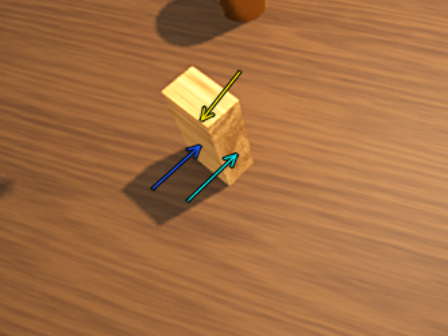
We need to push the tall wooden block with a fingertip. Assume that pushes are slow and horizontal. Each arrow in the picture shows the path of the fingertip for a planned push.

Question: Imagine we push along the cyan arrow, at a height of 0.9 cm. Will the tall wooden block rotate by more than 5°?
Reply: Yes.
